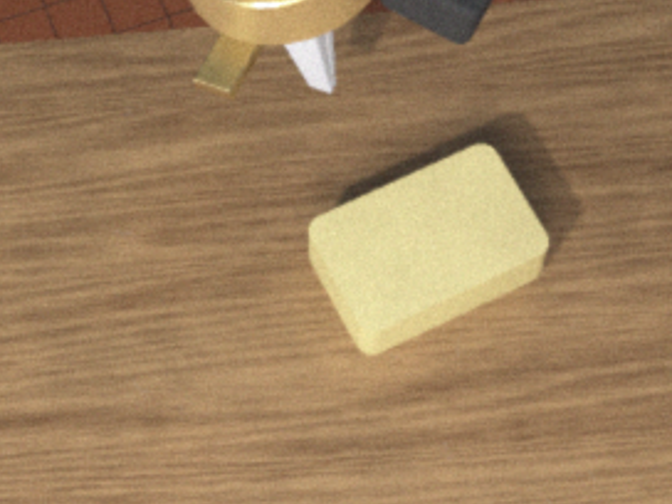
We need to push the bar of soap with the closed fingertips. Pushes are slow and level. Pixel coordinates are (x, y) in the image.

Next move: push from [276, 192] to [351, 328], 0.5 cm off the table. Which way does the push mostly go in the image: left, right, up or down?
down

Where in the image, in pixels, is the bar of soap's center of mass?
[427, 248]

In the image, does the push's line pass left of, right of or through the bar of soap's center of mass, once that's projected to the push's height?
Left of it

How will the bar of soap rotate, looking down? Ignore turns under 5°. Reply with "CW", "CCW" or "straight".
CCW
